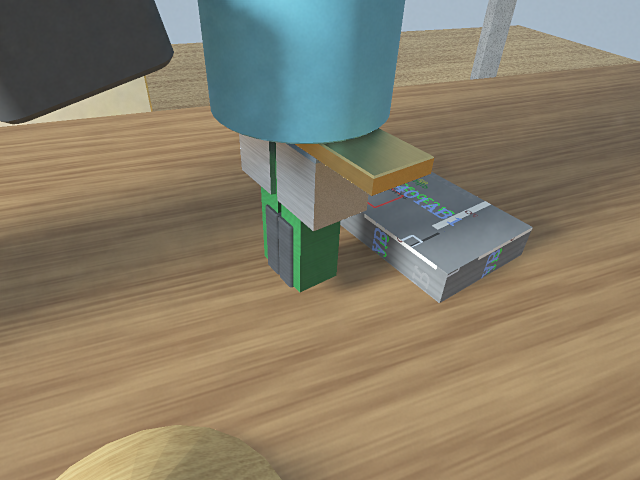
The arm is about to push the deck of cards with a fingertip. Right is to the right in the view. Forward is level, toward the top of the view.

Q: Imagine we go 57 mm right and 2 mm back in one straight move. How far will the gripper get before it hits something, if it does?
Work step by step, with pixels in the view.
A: Path of the gripper's tip: [299, 266] to [430, 273]
Height above the table: 11 mm to 11 mm
After 43 mm, a finger hits the deck of cards at [416, 250].
Answer: About 43 mm
